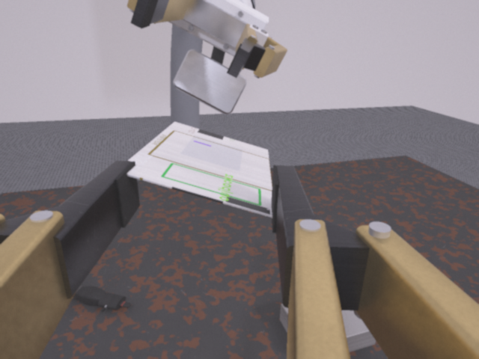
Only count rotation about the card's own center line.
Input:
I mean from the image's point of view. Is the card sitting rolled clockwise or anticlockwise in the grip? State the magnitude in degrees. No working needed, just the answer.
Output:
clockwise, 16°
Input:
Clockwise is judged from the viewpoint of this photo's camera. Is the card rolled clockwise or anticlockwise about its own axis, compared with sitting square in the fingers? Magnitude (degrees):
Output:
clockwise, 16°
